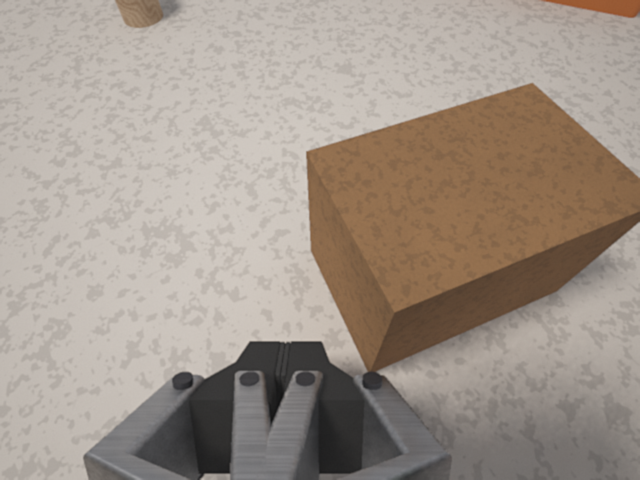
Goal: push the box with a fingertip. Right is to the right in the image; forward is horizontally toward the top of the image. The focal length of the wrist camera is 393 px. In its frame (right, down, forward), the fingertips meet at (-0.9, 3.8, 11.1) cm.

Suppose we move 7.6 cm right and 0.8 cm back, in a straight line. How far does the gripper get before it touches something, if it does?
All the way

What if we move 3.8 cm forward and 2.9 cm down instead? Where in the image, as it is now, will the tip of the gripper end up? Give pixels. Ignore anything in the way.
(296, 294)
